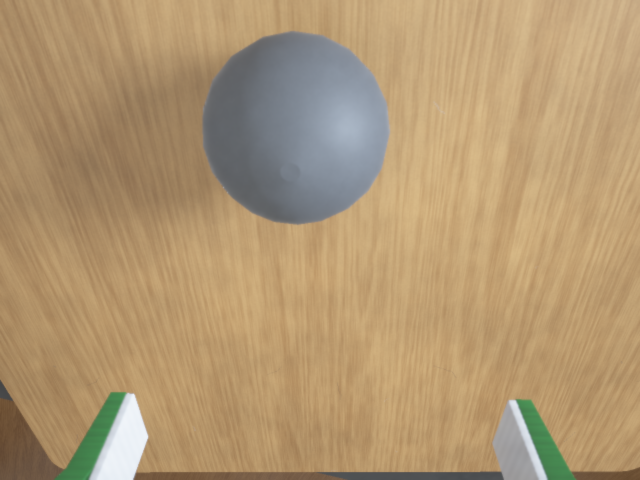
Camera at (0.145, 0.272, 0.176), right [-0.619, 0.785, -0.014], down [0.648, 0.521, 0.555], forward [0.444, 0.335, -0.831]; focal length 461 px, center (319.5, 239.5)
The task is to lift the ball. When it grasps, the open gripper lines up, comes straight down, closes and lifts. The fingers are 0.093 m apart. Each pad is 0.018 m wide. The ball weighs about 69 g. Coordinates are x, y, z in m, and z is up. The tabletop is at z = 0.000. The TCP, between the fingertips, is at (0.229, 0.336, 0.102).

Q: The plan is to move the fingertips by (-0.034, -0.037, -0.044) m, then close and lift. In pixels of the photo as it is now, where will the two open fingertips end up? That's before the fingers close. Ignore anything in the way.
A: (128, 166) and (460, 171)

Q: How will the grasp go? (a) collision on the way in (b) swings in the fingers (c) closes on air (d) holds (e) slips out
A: e

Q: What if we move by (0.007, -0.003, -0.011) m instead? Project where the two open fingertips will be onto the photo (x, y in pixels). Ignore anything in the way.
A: (133, 387) and (459, 393)

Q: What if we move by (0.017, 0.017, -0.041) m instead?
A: (200, 357) and (456, 362)
